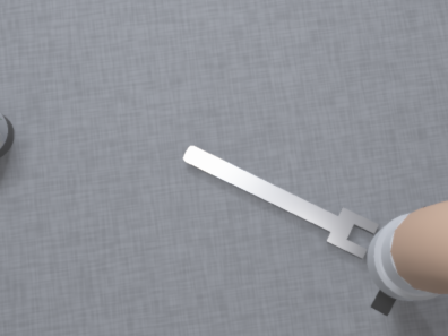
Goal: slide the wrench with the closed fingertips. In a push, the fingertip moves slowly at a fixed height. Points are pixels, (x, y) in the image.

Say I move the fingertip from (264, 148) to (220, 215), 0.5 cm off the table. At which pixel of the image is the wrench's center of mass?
(286, 201)

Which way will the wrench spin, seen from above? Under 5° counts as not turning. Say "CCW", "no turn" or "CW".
CCW
